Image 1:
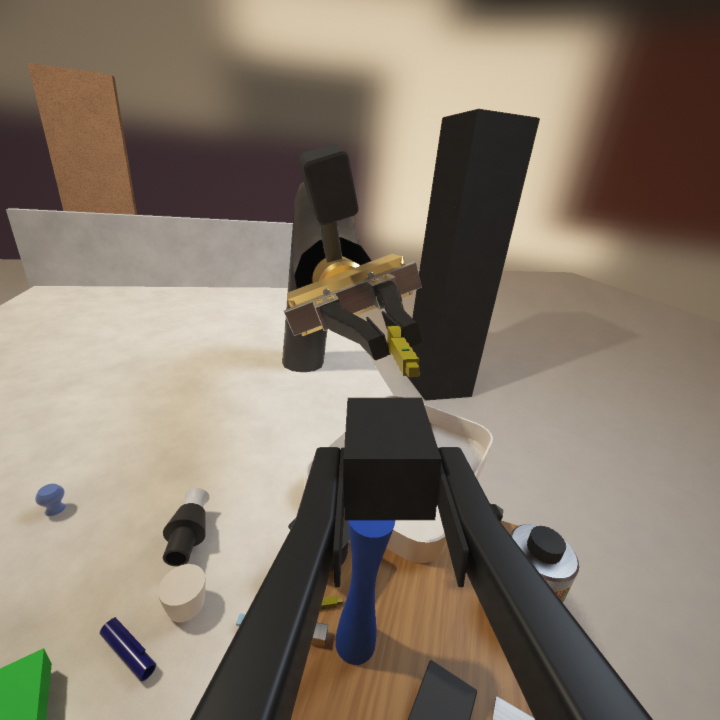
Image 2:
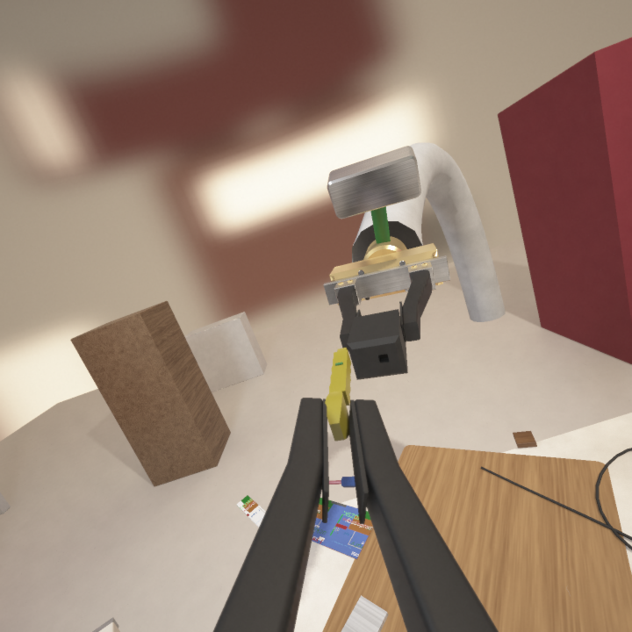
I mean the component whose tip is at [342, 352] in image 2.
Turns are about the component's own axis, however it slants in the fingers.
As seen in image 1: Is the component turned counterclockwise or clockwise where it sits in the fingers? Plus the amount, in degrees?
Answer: Clockwise, 18°
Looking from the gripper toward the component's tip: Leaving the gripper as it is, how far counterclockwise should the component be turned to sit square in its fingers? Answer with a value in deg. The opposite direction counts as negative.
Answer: -18
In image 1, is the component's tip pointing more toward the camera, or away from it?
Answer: Toward
